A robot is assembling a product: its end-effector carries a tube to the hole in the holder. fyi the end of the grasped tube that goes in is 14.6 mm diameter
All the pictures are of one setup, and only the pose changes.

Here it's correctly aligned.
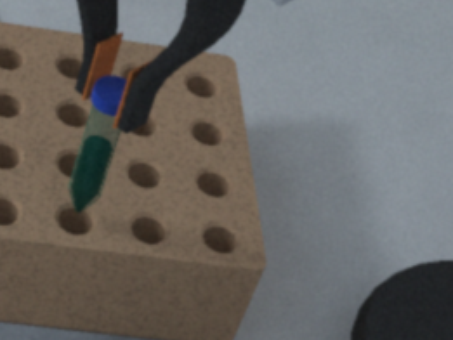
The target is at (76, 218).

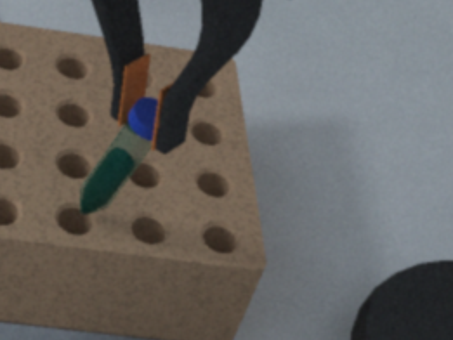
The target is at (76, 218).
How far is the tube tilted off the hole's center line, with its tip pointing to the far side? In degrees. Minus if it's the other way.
3

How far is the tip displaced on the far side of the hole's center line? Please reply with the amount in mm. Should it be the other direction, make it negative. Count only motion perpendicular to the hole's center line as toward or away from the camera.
2.7

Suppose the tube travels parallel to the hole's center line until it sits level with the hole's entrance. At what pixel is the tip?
(82, 216)

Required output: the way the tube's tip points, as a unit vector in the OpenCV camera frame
[-0.40, 0.67, 0.63]

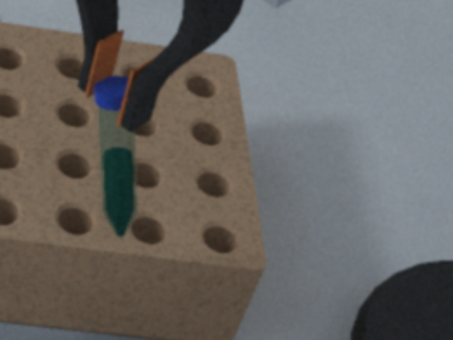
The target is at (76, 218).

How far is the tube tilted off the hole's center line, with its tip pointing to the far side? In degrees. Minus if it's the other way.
-10

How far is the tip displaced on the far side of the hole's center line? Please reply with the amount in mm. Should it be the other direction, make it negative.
-12.0

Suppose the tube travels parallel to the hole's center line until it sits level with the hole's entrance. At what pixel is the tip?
(114, 253)

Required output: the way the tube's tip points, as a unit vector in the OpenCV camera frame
[0.04, 0.92, 0.40]

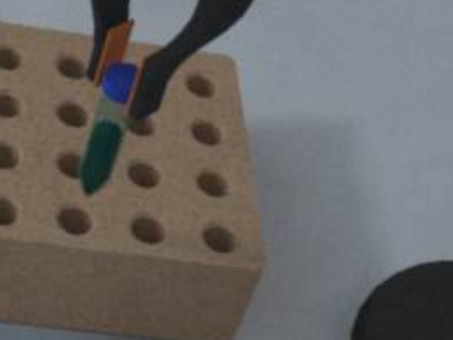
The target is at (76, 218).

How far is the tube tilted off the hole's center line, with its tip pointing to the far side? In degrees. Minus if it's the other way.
3

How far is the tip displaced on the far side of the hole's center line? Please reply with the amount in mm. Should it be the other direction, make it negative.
1.1

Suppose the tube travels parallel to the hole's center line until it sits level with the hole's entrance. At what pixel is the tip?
(80, 218)

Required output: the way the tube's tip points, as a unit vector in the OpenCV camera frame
[-0.21, 0.75, 0.62]
